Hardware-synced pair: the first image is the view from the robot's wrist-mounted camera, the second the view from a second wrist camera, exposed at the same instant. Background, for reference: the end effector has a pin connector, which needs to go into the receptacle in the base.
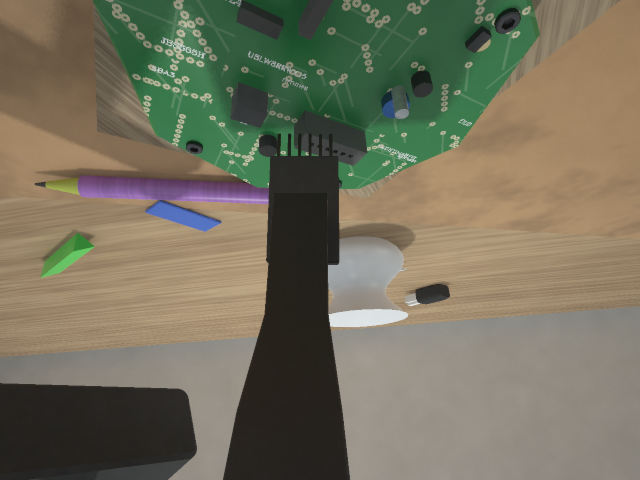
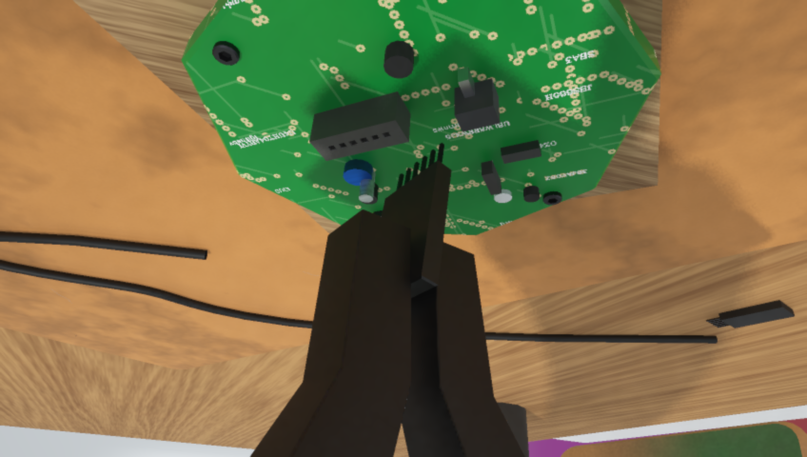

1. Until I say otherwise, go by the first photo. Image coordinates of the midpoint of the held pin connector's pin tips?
(305, 134)
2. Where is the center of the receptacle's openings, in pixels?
(331, 150)
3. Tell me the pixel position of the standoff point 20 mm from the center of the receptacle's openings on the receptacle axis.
(336, 214)
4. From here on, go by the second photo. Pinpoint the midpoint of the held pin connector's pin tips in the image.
(421, 160)
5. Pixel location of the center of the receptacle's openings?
(358, 141)
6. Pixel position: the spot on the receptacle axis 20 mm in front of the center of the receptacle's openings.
(348, 225)
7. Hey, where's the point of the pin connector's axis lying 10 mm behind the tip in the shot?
(414, 196)
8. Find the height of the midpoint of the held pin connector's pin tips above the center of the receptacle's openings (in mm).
3 mm
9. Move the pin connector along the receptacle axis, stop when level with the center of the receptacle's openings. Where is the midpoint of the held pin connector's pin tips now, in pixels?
(421, 148)
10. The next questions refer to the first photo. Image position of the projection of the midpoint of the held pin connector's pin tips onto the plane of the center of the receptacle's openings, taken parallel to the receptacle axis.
(304, 124)
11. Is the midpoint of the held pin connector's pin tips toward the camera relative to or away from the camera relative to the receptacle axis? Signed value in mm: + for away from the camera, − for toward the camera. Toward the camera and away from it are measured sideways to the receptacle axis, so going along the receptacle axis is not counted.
-11
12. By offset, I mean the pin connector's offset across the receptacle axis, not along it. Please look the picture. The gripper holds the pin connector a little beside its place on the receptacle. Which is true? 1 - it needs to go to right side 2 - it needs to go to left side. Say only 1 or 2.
1
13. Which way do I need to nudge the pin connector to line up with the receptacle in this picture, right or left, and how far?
Right, 7 mm
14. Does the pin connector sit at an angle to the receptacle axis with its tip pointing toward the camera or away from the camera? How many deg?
Toward, 9 degrees
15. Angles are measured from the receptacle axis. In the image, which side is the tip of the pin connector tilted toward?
Right
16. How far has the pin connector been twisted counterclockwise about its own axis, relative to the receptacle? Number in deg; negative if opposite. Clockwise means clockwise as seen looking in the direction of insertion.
29
